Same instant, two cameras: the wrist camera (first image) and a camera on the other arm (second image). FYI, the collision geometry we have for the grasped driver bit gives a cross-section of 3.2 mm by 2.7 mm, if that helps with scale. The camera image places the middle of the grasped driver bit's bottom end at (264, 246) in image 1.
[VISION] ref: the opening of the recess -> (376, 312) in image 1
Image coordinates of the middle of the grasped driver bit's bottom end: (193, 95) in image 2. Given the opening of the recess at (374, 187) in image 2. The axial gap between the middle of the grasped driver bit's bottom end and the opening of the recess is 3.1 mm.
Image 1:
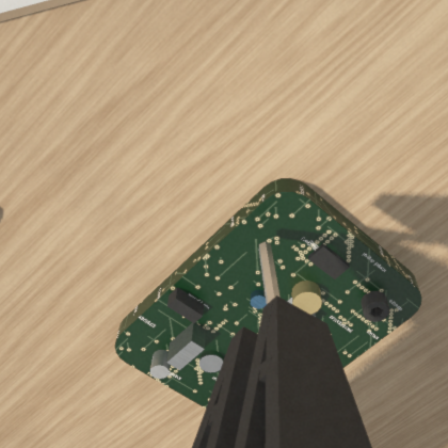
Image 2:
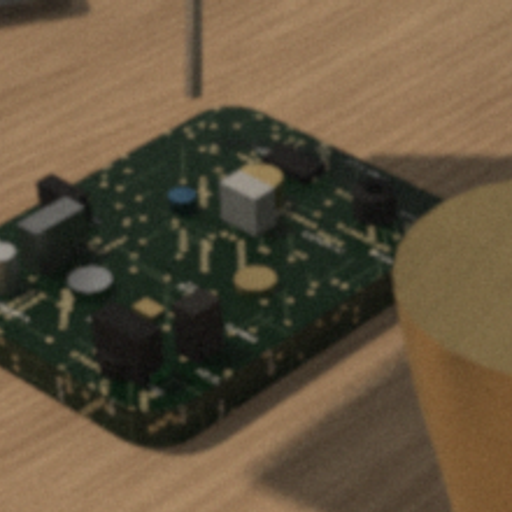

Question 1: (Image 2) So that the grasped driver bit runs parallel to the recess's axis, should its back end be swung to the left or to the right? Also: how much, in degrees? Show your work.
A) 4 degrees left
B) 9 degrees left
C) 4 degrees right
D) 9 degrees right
Tip at (193, 95)
10 mm back along its center line: (193, 36)
If it were straight, that would be at (189, 38)
The difference has a component of 4.2 px to the right
At about 6.07 px/mm, that's 4.2 / 6.07 = 0.7 mm
Its back end leans asin(0.7 / 10) = 4° that way, so its tip points to the left
So: A

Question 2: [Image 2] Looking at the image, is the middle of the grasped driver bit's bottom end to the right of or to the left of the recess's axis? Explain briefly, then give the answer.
Tip at (193, 95), recess at (374, 187)
Gap along the axis ≈ 3.1 mm
Pushed straight in, it lands at (194, 112)
Its miss has a component of 177.6 px to the left
Scale that way ≈ 6.03 px/mm
Offset = 177.6 / 6.03 = 29.5 mm
So: left

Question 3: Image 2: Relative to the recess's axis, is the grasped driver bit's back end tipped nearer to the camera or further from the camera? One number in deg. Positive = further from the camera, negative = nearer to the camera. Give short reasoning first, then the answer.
If it were straight, the grasped driver bit would be seen about 61° from end-on
It's seen about 65° from end-on
Its back end leans 65 - 61 = 4° further from the camera, so its tip points nearer to the camera
So: 4

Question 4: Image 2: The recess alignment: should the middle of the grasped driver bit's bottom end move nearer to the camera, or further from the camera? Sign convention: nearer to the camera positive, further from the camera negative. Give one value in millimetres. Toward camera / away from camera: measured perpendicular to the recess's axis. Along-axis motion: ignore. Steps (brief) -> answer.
Image 2: tip at (193, 95), recess at (374, 187)
Image 1: tip at (264, 246), recess at (376, 312)
Let g be the gap along the axis, d the offset away from image 2's camera, and s the offset to the right in image 2
s ≈ -29.5 mm
In image 2 it looks 14.8 mm out along the axis: 0.85 g + 0.52 d + 0.03 s = 14.8
In image 1 it looks -21.1 mm out along the axis: 0.67 g - 0.72 d + 0.18 s = -21.1
Solving: g = 3.2 mm, d = 24.9 mm
So: 24.9

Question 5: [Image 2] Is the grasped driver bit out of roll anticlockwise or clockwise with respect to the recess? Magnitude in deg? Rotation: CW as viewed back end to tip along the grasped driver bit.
Hard to tell from this view: probably between 10 degrees clockwise and 18 degrees anticlockwise. A closer look or another angle would help.

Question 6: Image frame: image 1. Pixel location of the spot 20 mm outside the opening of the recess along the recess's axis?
(389, 366)

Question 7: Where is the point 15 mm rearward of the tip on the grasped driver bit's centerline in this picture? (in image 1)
(270, 281)

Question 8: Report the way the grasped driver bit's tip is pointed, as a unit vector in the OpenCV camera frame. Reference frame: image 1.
[-0.14, -0.48, 0.87]

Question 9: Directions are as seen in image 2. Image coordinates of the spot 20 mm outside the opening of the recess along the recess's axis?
(375, 71)

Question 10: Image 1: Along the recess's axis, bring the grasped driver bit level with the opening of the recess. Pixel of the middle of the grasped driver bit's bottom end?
(264, 239)

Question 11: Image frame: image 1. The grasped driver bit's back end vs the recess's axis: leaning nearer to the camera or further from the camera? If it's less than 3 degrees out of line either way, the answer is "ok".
nearer

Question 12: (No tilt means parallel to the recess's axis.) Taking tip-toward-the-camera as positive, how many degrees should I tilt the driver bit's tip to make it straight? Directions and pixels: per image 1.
4 degrees
